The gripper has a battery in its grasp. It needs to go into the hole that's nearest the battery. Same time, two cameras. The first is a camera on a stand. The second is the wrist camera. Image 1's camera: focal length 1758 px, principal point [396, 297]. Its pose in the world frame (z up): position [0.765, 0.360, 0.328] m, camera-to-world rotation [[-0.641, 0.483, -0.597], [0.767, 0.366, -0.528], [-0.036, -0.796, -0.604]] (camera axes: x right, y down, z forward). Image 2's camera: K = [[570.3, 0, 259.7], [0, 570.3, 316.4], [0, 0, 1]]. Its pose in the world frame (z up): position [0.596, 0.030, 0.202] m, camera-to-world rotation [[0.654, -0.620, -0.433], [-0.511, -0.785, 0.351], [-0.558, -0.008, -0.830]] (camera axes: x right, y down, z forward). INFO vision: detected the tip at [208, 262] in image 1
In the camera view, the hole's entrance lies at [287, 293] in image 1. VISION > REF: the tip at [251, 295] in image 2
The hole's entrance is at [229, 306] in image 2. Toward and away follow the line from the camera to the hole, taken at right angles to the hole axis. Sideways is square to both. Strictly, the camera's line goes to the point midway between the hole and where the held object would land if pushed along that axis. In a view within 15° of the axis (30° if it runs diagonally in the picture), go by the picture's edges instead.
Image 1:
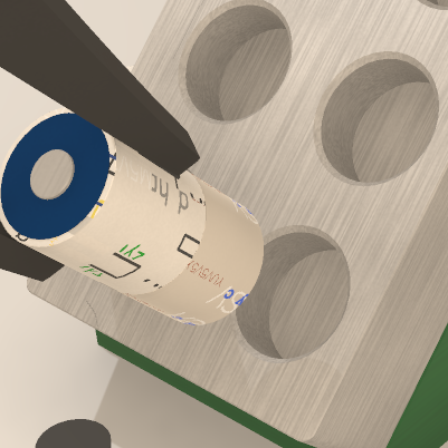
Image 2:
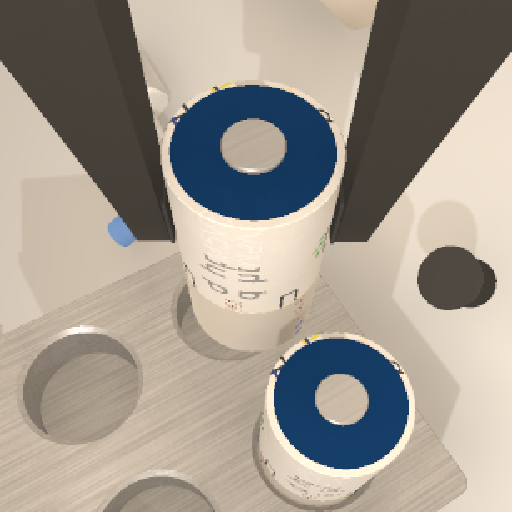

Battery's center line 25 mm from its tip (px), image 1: [149, 229]
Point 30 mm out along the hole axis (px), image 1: [223, 262]
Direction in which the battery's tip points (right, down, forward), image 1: [0.46, 0.30, 0.83]
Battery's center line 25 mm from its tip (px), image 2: [252, 250]
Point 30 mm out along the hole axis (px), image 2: [228, 257]
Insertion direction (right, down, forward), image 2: [-0.04, 0.43, 0.90]
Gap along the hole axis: 22.7 mm
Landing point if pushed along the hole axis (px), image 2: [249, 329]
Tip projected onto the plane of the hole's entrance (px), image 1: [256, 285]

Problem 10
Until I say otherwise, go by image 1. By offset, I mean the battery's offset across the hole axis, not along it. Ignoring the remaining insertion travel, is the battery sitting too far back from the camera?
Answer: Yes.

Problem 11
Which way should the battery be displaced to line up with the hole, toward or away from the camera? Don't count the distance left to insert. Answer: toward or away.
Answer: toward

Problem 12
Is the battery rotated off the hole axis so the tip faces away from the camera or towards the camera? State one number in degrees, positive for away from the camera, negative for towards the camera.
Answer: -1.4

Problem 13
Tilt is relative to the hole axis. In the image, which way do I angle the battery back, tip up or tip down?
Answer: Tip up

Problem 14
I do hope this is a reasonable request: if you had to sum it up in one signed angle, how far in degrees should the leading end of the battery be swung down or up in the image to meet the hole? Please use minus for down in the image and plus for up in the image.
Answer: +2.2°
